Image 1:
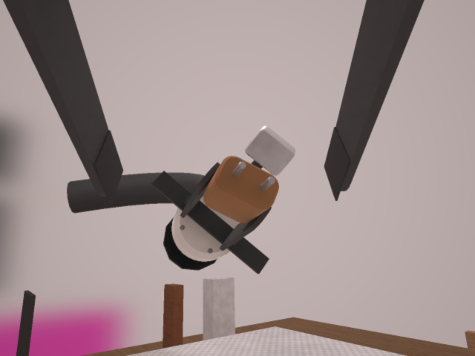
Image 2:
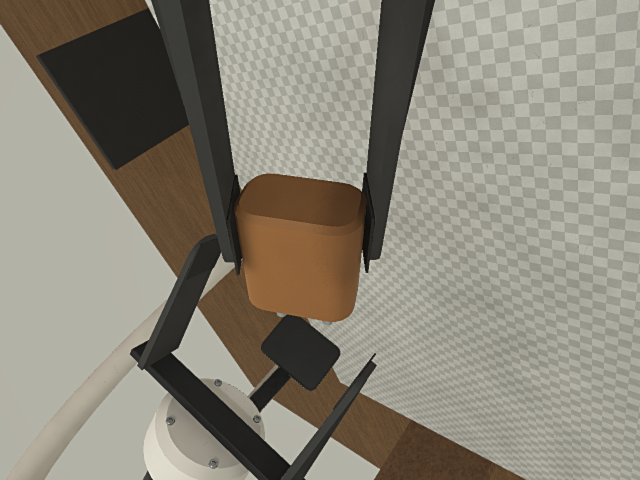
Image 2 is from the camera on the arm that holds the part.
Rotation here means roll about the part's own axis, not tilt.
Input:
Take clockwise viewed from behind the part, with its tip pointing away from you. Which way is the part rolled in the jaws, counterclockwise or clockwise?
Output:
Clockwise
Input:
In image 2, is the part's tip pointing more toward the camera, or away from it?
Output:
Away
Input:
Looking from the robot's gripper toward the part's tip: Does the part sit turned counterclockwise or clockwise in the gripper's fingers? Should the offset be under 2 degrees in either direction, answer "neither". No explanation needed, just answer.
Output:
Clockwise
